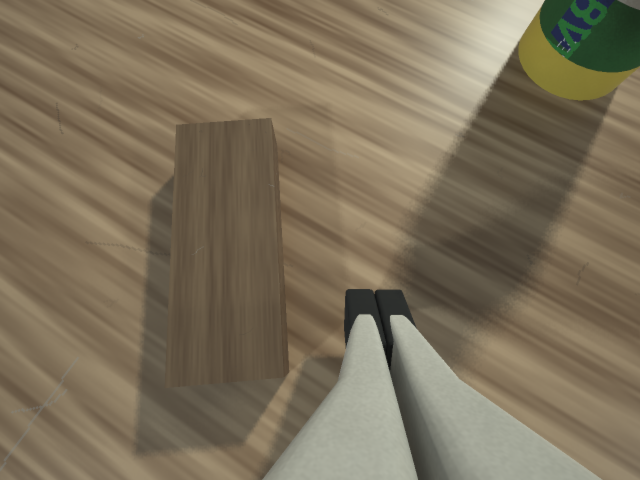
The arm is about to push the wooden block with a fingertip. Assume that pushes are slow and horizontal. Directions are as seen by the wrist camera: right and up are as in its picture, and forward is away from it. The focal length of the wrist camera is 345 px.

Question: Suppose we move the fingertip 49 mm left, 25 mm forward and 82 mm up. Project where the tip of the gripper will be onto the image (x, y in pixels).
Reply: (231, 75)

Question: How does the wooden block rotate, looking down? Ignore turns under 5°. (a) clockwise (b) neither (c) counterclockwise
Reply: c

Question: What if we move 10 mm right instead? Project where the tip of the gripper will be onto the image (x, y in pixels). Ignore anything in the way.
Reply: (405, 309)
